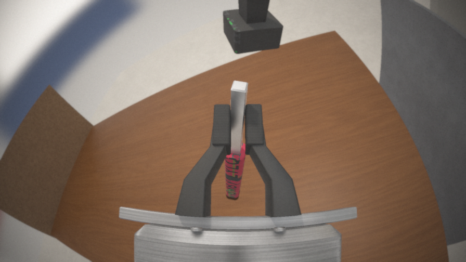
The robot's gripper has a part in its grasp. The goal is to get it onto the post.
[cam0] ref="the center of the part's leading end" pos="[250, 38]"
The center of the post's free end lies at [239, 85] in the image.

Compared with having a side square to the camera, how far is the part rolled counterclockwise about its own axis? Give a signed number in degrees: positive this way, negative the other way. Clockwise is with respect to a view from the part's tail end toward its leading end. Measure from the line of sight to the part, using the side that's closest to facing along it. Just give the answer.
22

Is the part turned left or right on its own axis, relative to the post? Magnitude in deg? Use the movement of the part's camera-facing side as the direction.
right, 28°

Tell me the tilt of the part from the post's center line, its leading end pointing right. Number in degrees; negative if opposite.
1

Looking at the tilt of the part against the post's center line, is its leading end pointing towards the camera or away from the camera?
away
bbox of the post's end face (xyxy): [231, 80, 247, 90]
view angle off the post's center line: 49°
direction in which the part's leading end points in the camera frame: [0.01, 0.51, 0.86]
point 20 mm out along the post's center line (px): [241, 47]

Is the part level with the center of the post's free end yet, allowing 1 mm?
no
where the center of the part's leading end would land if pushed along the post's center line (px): [246, 84]
